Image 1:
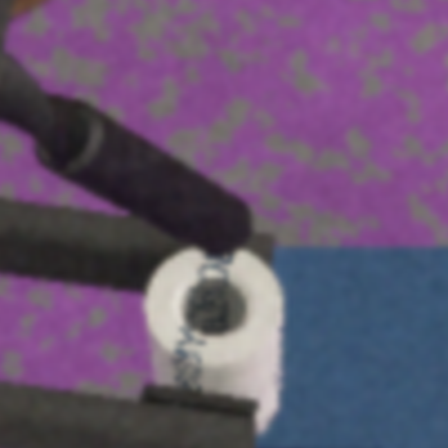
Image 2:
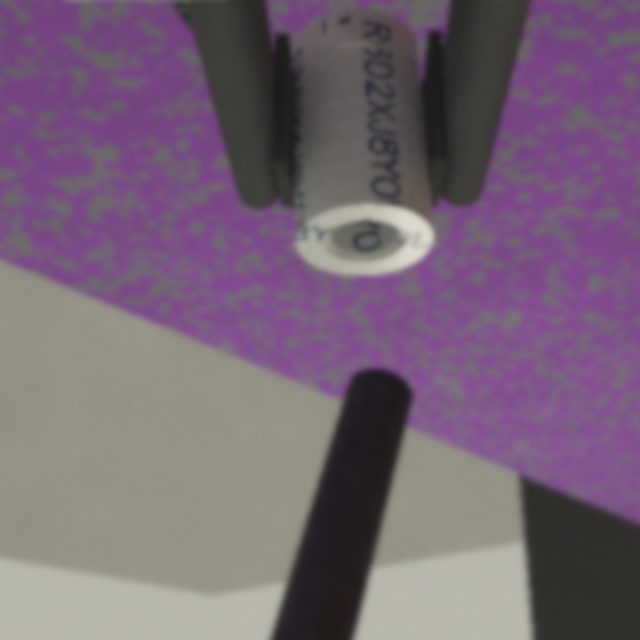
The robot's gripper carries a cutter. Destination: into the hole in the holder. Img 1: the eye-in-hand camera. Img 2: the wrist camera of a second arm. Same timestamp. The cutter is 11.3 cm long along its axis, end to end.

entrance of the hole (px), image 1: (213, 304)
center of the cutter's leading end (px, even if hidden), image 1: (224, 227)
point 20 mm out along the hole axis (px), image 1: (210, 247)
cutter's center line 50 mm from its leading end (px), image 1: (65, 135)
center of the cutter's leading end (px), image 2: (381, 387)
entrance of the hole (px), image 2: (364, 241)
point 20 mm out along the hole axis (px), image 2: (369, 359)
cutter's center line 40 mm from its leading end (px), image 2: (318, 616)
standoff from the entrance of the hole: 23.8 mm
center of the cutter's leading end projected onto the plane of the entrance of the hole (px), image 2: (374, 247)
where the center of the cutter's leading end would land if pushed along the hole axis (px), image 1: (226, 296)
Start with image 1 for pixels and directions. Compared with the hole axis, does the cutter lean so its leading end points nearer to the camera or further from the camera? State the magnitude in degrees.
further, 12°
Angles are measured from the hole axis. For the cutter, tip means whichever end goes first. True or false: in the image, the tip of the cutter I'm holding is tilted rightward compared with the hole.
True
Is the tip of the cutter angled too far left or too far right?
Too far right
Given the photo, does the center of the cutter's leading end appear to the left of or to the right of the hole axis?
right
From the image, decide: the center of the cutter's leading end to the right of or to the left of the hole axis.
right
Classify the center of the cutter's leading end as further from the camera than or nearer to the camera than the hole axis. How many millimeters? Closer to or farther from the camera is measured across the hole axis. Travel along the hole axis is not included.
further, 1.3 mm
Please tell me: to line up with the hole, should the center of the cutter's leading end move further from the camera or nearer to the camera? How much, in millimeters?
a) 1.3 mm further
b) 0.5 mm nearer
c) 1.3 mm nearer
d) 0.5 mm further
c
